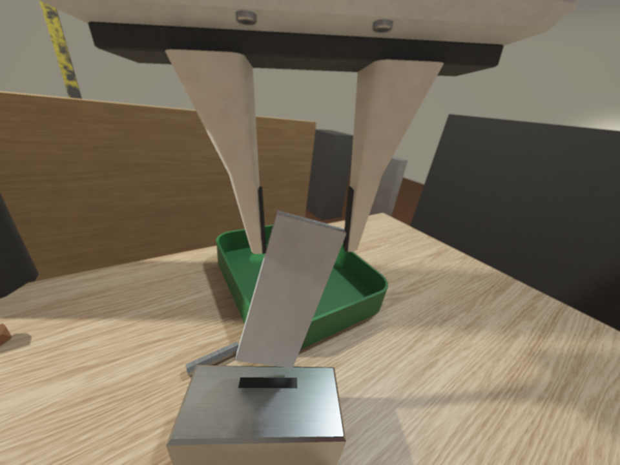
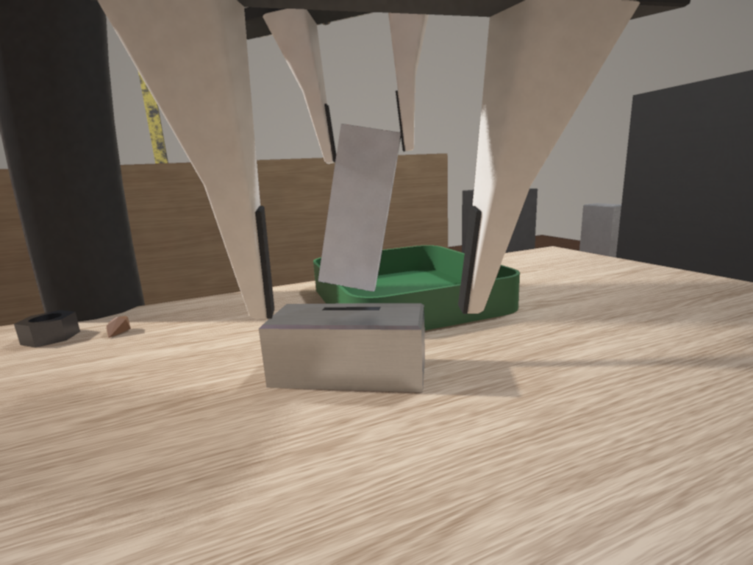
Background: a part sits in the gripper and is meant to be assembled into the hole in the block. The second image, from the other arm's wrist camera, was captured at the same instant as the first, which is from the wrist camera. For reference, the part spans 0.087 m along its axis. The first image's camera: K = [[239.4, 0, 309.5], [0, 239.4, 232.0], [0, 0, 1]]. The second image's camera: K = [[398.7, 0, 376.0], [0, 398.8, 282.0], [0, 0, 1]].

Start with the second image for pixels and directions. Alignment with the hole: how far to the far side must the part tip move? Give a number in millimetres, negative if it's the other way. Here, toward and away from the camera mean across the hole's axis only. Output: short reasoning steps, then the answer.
The second image: lower end at [346, 285], hole at [351, 308]
The first image: lower end at [264, 360], hole at [268, 382]
Let g be the gap along the axis, d the offset away from the second image's camera, and s the offset to the right in the second image
s ≈ -1.7 mm
In the second image it looks 13.4 mm out along the axis: 0.95 g + 0.32 d = 13.4
In the first image it looks 10.7 mm out along the axis: 0.5 g + 0.85 d + 0.18 s = 10.7
Solving: g = 12.2 mm, d = 5.8 mm
=> -5.8
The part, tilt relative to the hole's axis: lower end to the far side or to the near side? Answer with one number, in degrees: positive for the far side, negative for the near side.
-4
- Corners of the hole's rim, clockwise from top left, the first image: [240, 377], [297, 377], [297, 388], [237, 388]
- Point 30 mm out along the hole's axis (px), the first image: [270, 348]
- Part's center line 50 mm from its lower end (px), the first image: [289, 288]
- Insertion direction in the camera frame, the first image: [-0.12, 0.88, 0.46]
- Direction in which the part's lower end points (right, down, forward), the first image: [-0.31, 0.90, 0.32]
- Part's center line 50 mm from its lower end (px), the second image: [360, 198]
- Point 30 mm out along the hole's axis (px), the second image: [347, 257]
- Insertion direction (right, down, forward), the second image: [0.05, 0.96, 0.26]
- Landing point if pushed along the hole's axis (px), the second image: [348, 305]
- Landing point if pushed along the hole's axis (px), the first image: [264, 373]
